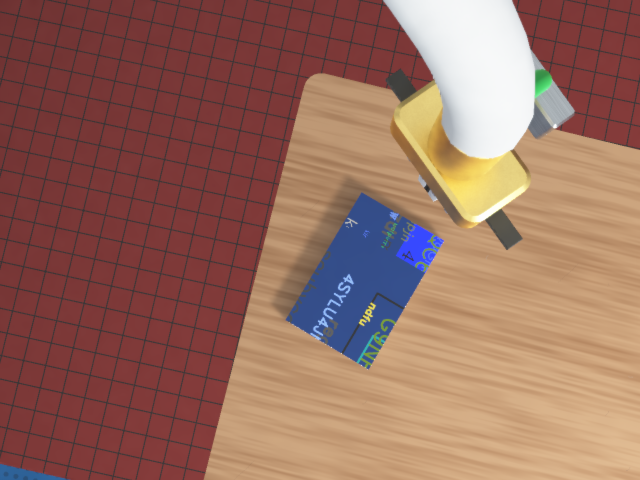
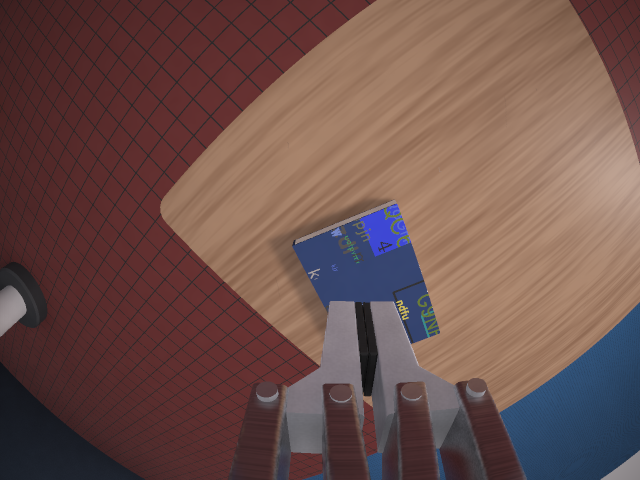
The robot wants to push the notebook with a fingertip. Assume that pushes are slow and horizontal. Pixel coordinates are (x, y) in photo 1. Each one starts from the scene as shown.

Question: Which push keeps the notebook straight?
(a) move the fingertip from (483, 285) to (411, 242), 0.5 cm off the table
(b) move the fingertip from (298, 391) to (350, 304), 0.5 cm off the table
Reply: (b)

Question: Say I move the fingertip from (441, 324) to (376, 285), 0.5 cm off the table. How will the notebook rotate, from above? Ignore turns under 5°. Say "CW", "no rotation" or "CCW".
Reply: no rotation

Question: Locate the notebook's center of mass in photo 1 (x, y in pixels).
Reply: (364, 280)

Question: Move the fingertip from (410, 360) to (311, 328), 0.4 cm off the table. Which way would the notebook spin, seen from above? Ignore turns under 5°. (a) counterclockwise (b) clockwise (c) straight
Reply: b

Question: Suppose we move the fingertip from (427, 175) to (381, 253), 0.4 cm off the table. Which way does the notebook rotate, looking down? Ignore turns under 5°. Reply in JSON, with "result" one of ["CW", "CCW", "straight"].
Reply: {"result": "straight"}

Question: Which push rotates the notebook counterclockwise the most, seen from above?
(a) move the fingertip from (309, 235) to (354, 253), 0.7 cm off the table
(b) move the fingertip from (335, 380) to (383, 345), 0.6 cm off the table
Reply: (b)
